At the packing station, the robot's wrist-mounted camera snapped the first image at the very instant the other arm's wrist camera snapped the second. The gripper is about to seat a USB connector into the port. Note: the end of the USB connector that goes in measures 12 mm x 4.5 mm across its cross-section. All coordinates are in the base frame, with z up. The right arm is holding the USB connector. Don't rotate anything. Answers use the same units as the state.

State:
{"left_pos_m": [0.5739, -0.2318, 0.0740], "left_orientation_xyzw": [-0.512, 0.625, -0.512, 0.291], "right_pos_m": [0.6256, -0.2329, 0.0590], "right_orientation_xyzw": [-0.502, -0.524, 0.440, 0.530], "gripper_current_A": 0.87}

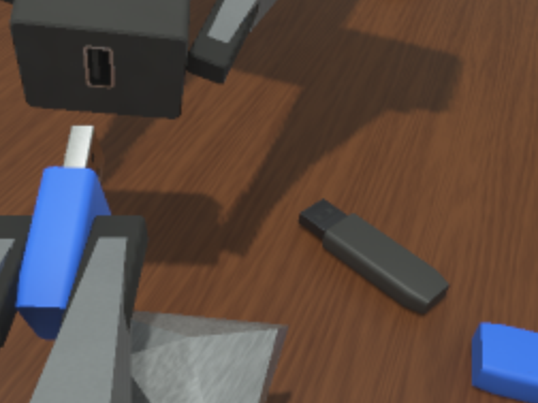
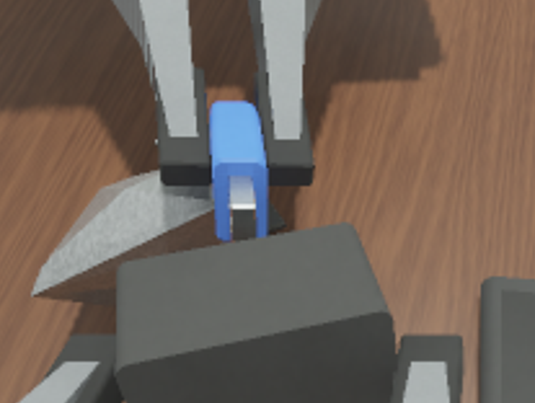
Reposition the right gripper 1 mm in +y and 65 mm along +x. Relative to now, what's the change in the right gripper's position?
[0.0650, 0.0010, 0.0000]

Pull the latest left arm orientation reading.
[-0.512, 0.625, -0.512, 0.291]
